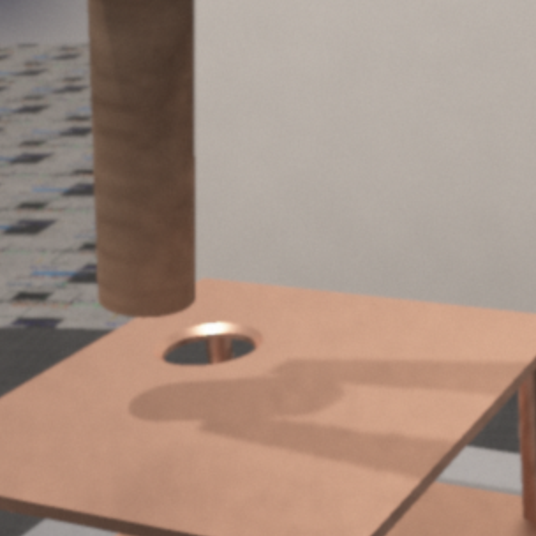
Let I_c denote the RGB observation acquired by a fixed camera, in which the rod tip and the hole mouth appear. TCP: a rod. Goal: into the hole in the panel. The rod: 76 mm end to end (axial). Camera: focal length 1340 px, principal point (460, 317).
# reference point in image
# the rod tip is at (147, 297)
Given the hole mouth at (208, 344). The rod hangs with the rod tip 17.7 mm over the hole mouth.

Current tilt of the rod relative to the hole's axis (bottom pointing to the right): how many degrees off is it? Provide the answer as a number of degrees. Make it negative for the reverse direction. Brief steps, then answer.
Bottom at (147, 297)
30 mm back along its center line: (143, 101)
If it were straight, that would be at (118, 98)
The difference has a component of 24.9 px to the right
At about 7.31 px/mm, that's 24.9 / 7.31 = 3.4 mm
Its top leans asin(3.4 / 30) = 7° that way, so its bottom points to the left
=> -7

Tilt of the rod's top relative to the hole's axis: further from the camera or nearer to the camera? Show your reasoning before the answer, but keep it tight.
If it were straight, the rod would be seen about 71° from end-on
It's seen about 65° from end-on
Its top leans 71 - 65 = 6° nearer to the camera, so its bottom points further from the camera
=> nearer

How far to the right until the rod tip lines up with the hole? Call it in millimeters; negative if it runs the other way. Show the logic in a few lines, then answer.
Bottom at (147, 297), hole at (208, 344)
Gap along the axis ≈ 17.7 mm
Pushed straight in, it lands at (162, 404)
Its miss has a component of 53.5 px to the left
Scale that way ≈ 6.3 px/mm
Offset = 53.5 / 6.3 = 8.5 mm
=> 8.5

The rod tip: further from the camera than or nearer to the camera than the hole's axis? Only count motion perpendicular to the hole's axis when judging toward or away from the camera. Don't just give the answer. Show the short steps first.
Bottom at (147, 297), hole at (208, 344)
Gap along the axis ≈ 17.7 mm
Pushed straight in, it lands at (162, 404)
Its miss has a component of 53.7 px nearer to the camera
Scale that way ≈ 2.38 px/mm
Offset = 53.7 / 2.38 = 22.6 mm
=> nearer

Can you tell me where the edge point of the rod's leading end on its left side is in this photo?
(98, 298)

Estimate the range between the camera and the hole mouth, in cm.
23.2 cm

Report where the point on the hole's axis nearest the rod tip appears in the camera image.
(195, 245)

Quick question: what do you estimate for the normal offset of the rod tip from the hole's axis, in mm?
24.1 mm
